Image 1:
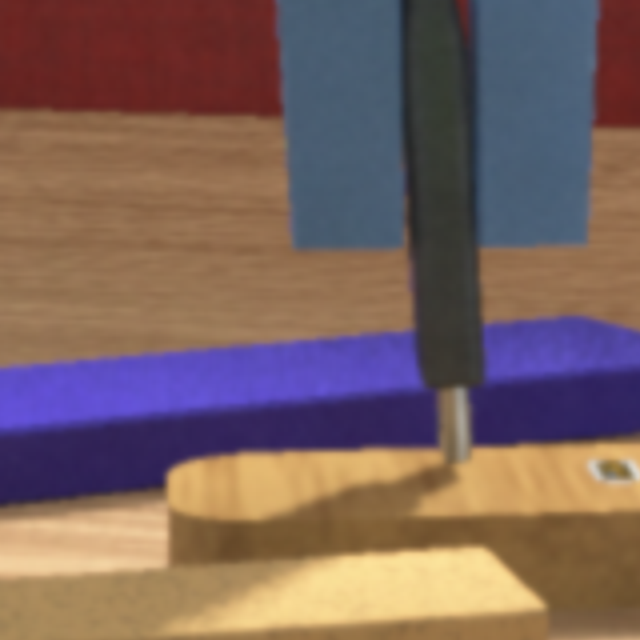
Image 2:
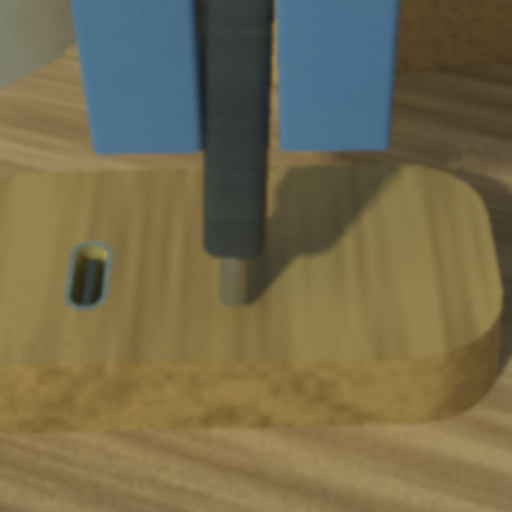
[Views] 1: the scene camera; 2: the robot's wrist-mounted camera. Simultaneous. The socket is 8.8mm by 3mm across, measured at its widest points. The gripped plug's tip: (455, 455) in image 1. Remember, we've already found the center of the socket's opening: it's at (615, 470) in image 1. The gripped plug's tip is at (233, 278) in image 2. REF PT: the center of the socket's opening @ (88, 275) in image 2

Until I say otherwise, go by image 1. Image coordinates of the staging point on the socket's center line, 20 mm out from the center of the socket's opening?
(615, 244)
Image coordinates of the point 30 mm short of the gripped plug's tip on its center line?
(434, 114)
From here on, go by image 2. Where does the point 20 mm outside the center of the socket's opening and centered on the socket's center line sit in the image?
(70, 101)
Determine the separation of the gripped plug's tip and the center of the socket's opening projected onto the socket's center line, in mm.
1.3 mm
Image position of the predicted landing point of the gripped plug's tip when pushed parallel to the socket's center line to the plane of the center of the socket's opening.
(233, 288)
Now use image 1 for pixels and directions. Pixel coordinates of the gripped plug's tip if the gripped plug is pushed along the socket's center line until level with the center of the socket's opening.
(455, 469)
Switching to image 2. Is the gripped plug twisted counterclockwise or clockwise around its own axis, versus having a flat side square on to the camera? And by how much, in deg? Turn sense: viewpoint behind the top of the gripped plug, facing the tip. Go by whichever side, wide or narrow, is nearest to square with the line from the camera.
0°
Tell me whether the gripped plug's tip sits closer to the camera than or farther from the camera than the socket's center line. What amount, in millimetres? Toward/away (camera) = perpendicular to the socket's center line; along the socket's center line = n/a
Closer, 3.7 mm
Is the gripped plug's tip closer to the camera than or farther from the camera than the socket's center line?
Closer
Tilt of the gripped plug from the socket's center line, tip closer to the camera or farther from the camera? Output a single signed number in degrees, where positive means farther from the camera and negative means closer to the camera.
0
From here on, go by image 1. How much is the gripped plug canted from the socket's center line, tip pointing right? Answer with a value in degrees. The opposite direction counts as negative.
3
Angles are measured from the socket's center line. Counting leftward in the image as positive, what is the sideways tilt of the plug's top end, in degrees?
3°
